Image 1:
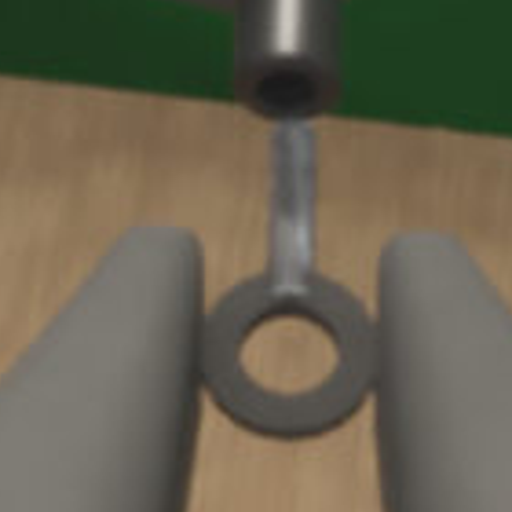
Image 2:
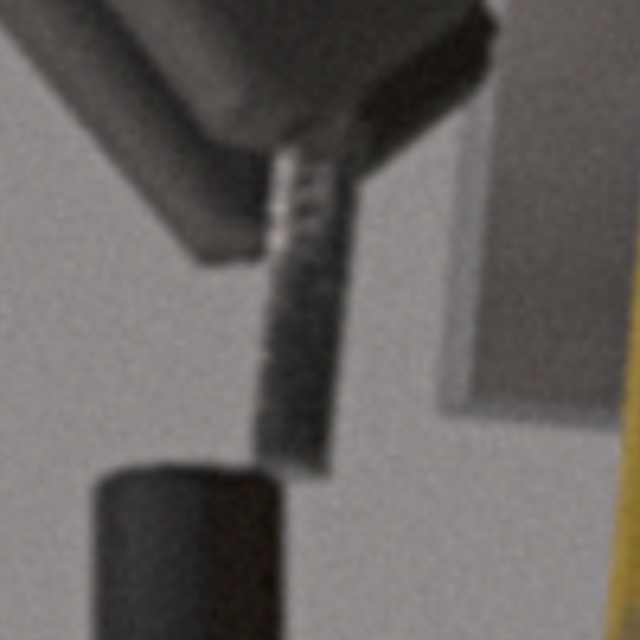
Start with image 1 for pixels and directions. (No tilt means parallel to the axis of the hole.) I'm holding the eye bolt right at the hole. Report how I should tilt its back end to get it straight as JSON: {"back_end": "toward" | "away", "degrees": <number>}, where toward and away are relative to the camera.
{"back_end": "toward", "degrees": 6}

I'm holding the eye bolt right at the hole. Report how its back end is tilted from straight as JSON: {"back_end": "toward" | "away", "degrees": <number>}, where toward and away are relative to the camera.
{"back_end": "away", "degrees": 6}

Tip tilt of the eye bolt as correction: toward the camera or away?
As correction, the tip should be tilted 6° away from the camera.

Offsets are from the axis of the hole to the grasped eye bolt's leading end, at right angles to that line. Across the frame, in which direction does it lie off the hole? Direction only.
right

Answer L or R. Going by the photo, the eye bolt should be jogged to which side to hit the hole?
L

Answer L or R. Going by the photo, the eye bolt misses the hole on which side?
R

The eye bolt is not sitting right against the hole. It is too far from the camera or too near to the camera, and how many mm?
Too far from the camera, by 4.4 mm.

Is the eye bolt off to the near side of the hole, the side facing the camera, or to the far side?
far
